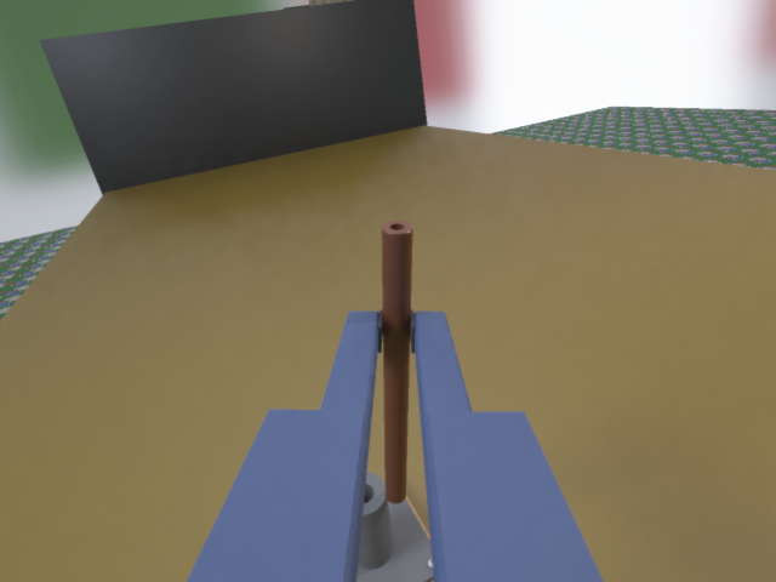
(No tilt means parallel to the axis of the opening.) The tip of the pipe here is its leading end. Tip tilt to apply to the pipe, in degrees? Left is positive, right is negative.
-4°
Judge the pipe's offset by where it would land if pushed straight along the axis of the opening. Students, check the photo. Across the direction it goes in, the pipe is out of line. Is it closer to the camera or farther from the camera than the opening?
Closer
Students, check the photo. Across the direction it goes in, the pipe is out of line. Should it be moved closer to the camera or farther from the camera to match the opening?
Farther
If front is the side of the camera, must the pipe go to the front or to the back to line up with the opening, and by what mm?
To the back, 6 mm.
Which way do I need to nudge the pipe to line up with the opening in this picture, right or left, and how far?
Left, 16 mm
